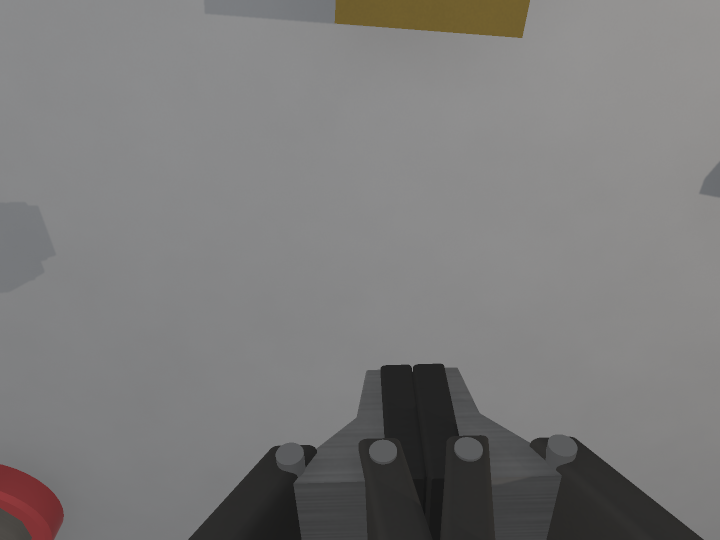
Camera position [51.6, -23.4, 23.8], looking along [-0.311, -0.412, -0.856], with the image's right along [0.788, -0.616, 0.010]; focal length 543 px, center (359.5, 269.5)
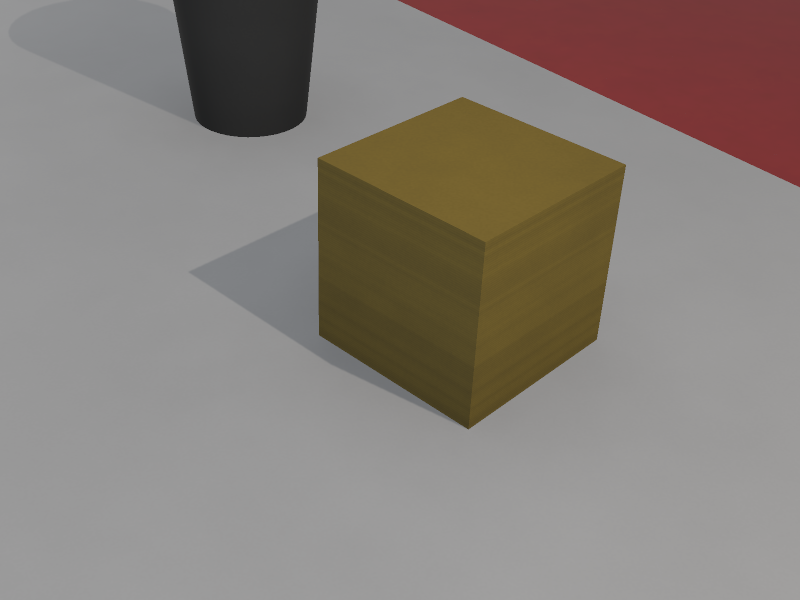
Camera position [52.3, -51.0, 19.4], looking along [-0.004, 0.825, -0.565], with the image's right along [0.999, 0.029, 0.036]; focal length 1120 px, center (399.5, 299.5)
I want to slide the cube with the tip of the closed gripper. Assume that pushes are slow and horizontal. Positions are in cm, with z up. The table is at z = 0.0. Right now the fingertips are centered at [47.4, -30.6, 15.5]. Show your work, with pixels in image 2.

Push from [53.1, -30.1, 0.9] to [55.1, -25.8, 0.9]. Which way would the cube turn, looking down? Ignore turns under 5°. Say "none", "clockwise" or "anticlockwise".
Center of mass: [465, 253]
Path: [432, 441] to [504, 342]
Looking along the push, its line passes 1.7 cm right of the center of mass.
Pushing on the right turns it counterclockwise.
Answer: anticlockwise
